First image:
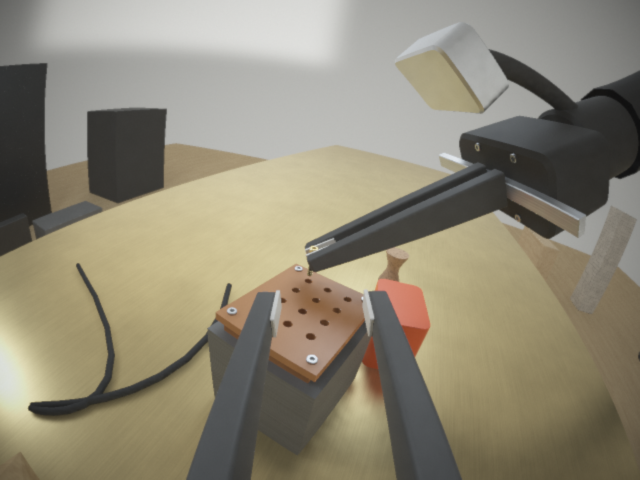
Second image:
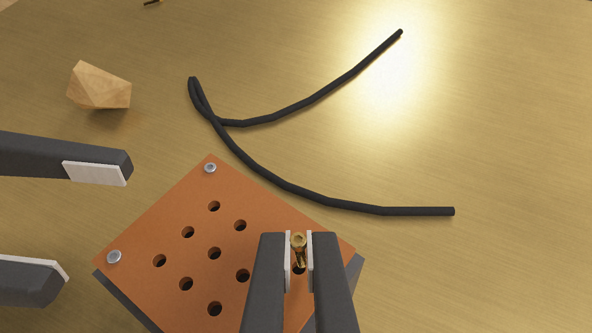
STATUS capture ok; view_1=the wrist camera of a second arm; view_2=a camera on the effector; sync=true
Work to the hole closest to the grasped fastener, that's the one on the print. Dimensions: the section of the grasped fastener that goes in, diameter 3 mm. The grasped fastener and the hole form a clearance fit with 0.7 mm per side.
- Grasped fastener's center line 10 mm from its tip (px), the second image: (299, 250)
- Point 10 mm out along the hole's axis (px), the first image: (311, 265)
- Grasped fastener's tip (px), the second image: (301, 263)
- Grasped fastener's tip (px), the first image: (309, 274)
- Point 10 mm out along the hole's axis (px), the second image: (297, 255)
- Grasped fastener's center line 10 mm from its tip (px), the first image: (312, 259)
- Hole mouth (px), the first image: (308, 281)
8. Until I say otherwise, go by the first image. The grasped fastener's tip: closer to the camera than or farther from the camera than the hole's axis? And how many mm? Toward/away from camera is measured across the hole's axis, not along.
1.1 mm farther
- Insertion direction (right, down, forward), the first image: [-0.17, 0.89, 0.41]
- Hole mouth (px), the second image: (298, 267)
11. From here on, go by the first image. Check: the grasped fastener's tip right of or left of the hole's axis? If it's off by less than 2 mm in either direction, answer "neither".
neither
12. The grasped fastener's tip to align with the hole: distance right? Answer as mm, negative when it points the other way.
0.1
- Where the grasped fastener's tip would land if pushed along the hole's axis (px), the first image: (308, 279)
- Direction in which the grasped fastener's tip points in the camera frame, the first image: [-0.16, 0.87, 0.46]
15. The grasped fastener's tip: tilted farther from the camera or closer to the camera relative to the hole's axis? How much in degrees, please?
3° farther
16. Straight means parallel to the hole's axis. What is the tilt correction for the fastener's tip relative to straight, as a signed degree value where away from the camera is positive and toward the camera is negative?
-3°
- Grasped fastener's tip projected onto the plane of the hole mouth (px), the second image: (302, 267)
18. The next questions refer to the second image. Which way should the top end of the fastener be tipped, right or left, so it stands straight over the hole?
It should be tipped right.
